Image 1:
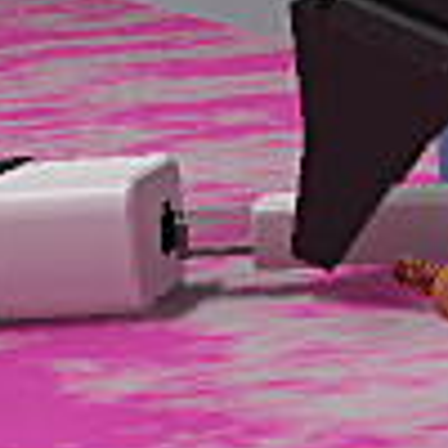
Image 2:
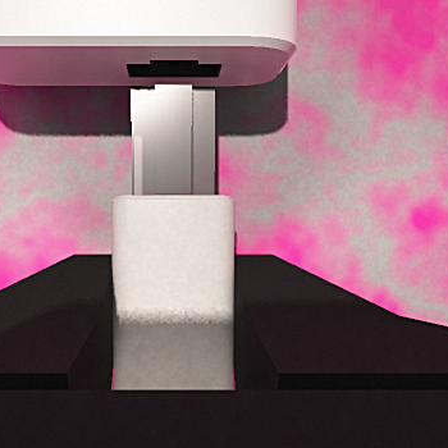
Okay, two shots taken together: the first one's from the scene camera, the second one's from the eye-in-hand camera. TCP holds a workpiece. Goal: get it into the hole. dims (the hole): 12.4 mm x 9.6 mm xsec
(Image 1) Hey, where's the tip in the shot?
[182, 237]
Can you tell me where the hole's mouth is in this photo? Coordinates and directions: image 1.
[168, 232]
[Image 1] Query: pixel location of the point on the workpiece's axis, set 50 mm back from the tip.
[441, 221]
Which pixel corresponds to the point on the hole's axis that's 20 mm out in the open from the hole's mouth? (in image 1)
[271, 226]
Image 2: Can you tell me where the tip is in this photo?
[173, 91]
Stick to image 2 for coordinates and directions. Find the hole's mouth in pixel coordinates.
[173, 70]
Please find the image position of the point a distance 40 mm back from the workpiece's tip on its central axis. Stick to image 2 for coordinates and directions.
[173, 366]
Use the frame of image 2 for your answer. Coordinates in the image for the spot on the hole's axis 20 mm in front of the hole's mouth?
[173, 213]
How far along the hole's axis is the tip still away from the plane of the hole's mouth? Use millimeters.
2.6 mm
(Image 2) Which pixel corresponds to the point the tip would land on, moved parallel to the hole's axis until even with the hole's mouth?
[173, 72]
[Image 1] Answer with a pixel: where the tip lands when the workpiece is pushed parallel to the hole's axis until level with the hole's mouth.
[168, 238]
